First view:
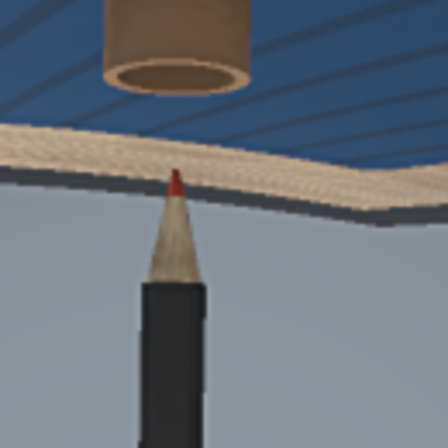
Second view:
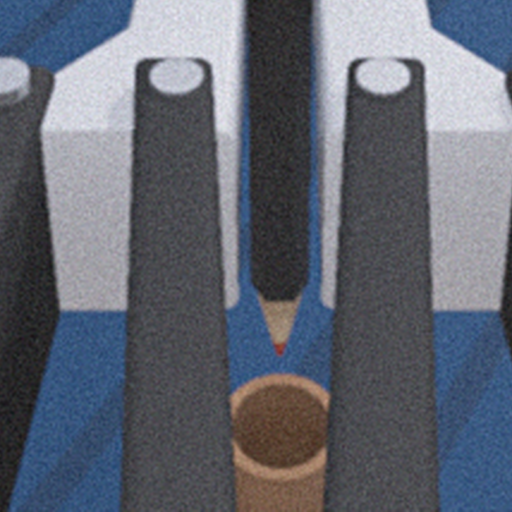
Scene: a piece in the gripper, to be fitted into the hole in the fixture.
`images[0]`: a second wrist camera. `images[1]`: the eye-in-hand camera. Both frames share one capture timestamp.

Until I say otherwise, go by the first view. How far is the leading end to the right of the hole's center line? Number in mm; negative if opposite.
0.2
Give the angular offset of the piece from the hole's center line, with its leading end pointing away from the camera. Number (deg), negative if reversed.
0
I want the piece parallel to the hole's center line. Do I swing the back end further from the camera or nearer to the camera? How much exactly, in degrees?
0°
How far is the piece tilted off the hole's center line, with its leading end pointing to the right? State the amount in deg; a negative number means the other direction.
0
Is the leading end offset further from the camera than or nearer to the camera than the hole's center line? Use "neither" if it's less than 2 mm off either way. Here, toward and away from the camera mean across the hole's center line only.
further
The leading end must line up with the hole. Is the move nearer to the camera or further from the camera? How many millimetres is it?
nearer, 3.3 mm
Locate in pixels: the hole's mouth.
(176, 78)
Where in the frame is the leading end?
(176, 169)
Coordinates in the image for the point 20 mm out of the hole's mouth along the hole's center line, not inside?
(173, 236)
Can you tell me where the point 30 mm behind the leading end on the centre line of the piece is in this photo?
(171, 406)
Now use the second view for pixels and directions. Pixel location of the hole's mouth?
(281, 425)
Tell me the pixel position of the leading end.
(279, 353)
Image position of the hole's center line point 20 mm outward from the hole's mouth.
(281, 329)
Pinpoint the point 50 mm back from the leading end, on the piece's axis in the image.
(279, 83)
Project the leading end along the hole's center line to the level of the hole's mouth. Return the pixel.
(279, 405)
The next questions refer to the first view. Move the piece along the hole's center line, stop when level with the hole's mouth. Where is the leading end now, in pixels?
(178, 85)
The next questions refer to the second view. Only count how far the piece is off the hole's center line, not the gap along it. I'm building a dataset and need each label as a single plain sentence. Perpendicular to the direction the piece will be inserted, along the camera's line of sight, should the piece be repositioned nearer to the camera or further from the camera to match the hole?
It should be repositioned nearer to the camera.
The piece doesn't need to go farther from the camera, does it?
No, it doesn't.
